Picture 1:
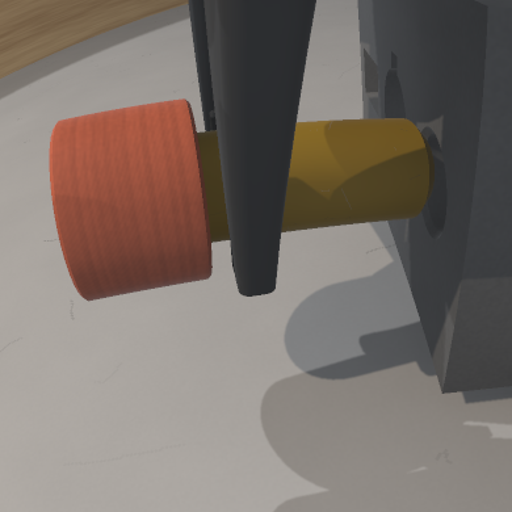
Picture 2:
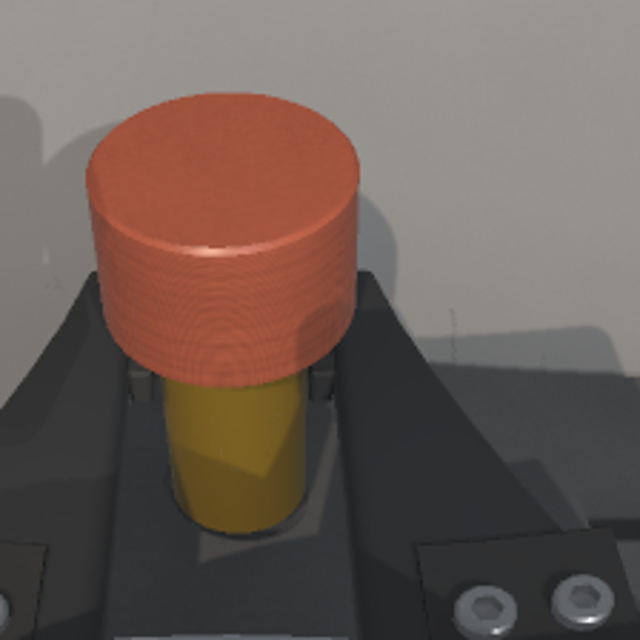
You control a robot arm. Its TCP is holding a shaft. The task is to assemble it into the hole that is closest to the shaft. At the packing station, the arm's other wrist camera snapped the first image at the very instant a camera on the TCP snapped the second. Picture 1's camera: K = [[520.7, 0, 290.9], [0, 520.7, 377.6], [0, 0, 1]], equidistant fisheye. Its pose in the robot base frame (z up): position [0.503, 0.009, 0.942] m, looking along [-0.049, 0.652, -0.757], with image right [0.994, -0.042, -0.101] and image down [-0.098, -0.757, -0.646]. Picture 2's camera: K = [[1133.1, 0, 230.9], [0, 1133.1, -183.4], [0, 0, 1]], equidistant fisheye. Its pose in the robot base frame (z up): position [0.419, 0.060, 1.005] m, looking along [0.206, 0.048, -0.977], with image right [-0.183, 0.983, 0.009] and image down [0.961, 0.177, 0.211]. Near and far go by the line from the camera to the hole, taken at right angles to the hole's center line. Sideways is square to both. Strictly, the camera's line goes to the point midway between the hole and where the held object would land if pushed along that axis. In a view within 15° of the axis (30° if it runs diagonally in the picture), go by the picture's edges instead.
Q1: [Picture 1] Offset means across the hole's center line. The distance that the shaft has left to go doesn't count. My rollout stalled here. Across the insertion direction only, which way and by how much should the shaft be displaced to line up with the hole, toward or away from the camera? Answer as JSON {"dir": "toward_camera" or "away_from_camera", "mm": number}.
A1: {"dir": "away_from_camera", "mm": 1.4}
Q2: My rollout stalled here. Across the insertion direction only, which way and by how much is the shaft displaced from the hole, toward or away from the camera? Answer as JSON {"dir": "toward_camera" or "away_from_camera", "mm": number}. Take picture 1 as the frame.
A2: {"dir": "toward_camera", "mm": 1.4}
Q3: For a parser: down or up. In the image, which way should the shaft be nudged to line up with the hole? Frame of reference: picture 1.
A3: down
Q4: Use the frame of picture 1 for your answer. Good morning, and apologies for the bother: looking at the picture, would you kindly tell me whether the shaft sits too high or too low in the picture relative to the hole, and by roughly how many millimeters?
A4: Too high, by 2.5 mm
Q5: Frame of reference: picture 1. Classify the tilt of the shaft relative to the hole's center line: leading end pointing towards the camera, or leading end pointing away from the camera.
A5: away
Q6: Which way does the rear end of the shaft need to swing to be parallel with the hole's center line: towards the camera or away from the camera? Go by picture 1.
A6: away
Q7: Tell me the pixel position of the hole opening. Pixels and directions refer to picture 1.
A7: (430, 183)
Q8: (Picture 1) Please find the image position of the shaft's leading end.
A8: (416, 168)
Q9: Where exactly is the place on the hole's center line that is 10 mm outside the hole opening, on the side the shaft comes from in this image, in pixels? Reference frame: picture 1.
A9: (369, 186)
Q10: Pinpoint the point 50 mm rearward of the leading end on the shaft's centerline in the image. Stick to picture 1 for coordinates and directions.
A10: (84, 208)
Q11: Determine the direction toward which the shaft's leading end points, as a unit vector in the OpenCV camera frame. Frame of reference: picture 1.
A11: [0.97, -0.18, 0.19]
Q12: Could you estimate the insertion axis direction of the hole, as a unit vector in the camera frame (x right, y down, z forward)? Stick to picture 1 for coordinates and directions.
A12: [0.99, -0.10, -0.05]
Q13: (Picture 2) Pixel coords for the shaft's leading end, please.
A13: (240, 491)
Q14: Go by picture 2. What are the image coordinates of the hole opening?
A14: (236, 488)
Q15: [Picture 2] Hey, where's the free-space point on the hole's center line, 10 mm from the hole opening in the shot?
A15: (251, 434)
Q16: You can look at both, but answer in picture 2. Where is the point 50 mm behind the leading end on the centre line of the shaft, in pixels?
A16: (222, 177)
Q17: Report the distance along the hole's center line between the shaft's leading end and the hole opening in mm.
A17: 2.5 mm
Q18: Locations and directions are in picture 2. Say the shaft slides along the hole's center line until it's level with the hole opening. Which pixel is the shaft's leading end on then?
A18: (236, 504)
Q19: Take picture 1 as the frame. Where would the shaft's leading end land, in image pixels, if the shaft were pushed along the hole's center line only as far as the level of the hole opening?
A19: (431, 167)
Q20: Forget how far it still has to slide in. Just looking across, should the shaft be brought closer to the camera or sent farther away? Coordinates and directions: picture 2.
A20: farther away
